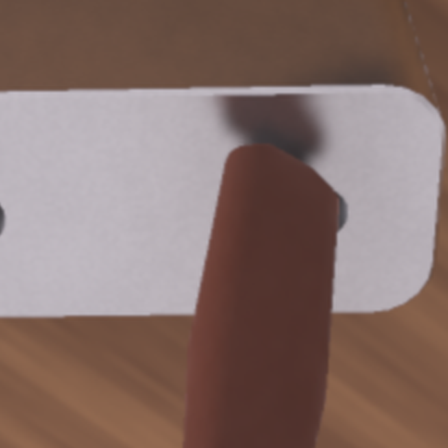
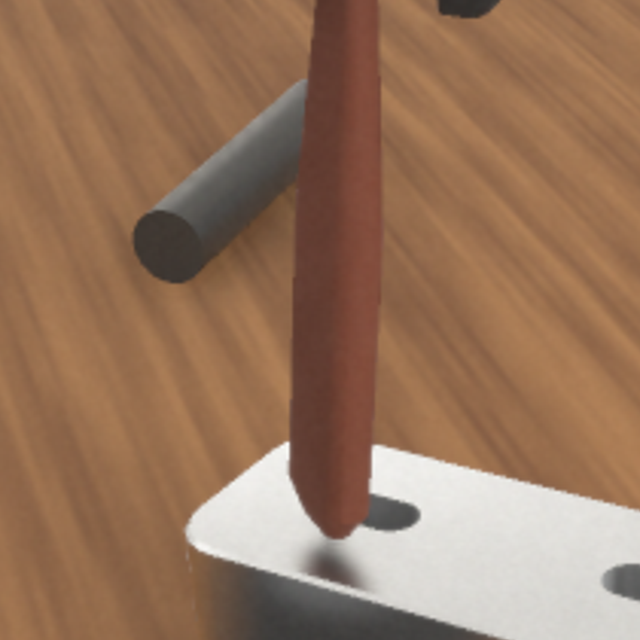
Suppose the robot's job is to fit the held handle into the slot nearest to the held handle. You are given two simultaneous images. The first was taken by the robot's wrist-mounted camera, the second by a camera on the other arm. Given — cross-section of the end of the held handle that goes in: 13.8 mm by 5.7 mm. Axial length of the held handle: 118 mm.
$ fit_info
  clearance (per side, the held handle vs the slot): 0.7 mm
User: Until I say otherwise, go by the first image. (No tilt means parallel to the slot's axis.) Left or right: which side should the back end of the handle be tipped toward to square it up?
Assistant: Right
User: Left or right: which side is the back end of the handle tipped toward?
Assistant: Left
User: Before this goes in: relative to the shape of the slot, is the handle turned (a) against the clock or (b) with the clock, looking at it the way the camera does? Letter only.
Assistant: b
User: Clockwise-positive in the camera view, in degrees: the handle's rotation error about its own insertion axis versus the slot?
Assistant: 30.5°
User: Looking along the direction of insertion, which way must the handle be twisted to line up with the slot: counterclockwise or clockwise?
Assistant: counterclockwise
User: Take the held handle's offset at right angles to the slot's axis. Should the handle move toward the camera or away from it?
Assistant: away
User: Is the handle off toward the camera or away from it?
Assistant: toward
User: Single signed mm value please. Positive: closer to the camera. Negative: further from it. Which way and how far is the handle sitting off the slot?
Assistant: 7.6
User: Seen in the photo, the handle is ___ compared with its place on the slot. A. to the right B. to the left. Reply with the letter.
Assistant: A
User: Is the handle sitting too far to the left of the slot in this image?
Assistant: No
